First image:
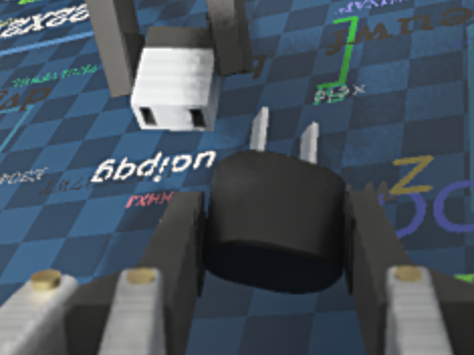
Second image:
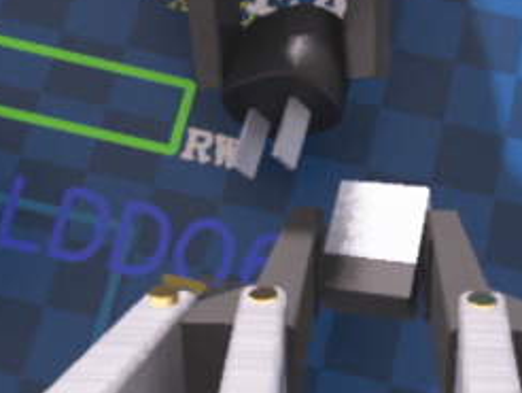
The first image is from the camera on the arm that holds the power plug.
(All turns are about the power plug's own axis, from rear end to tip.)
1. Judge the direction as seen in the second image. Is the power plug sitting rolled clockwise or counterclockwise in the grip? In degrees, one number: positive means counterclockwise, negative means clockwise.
22
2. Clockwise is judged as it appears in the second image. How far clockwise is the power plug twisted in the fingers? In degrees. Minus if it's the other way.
-22
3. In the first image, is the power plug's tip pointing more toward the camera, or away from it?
Away
